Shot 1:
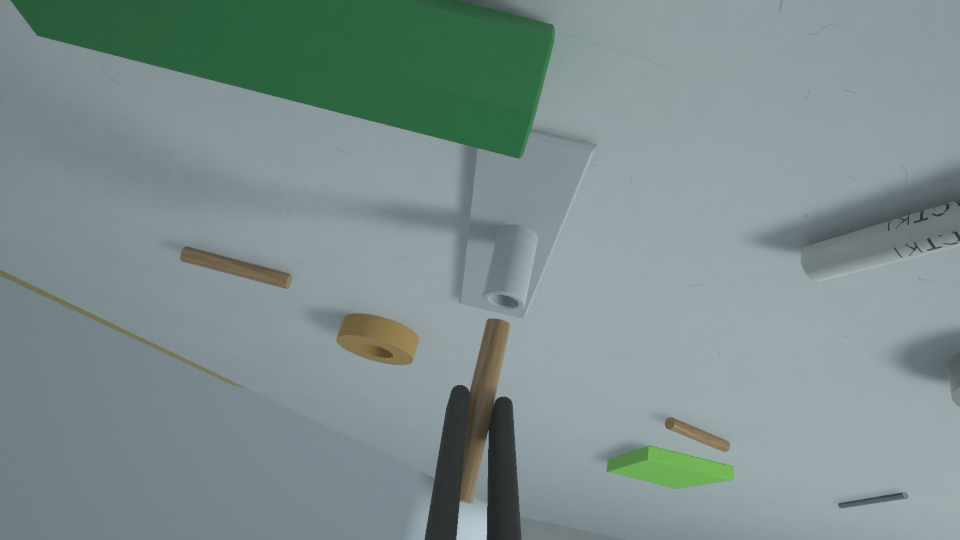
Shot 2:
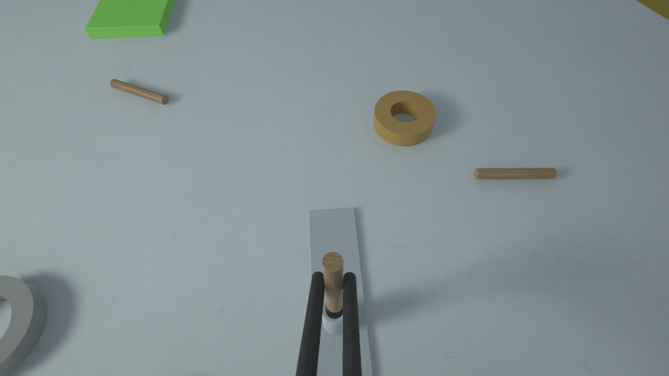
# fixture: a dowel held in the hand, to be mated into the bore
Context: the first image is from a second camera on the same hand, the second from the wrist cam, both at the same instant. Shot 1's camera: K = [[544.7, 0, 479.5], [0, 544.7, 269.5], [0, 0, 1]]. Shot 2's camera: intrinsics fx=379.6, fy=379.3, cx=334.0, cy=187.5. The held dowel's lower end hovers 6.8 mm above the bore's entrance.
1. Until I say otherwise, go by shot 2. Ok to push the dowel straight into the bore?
Yes. It's lined up and straight, so push it straight in.

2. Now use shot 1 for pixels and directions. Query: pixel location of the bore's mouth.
(503, 301)

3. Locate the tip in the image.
(498, 323)

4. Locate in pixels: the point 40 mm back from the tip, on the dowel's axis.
(464, 473)

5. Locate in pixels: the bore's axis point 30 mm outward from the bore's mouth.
(480, 405)

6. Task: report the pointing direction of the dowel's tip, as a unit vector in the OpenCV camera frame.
[0.22, -0.87, 0.43]

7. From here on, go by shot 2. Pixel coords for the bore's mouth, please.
(334, 309)

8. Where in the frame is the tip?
(334, 304)

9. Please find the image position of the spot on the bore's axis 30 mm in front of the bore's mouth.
(333, 286)

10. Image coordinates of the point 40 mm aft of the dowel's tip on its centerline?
(333, 269)

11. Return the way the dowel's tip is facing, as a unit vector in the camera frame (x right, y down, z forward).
[0.01, 0.55, 0.83]

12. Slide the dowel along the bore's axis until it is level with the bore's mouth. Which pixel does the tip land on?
(334, 309)

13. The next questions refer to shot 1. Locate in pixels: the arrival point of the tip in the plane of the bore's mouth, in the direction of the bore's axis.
(503, 301)
